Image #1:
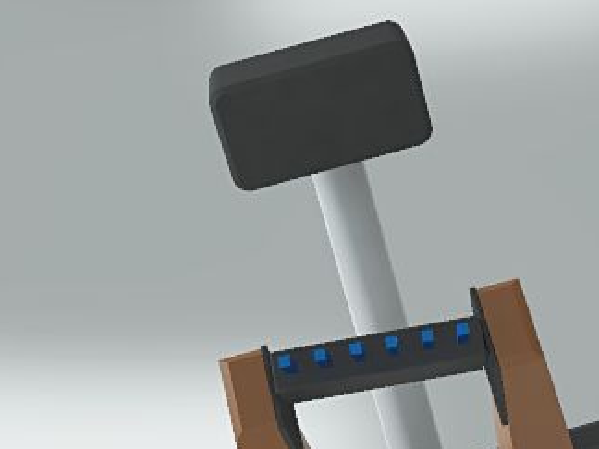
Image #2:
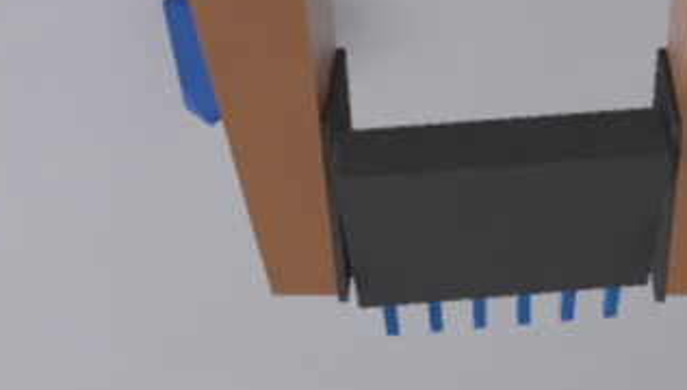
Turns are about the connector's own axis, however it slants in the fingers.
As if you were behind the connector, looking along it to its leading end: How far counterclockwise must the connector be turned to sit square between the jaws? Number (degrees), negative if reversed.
-5.3
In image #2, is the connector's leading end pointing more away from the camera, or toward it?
away
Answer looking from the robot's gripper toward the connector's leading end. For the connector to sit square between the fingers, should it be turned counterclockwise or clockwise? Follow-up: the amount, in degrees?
clockwise, 5.3°
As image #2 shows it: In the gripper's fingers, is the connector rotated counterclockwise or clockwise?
counterclockwise
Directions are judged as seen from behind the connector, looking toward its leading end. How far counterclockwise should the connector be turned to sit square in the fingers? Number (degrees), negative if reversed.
-5.3
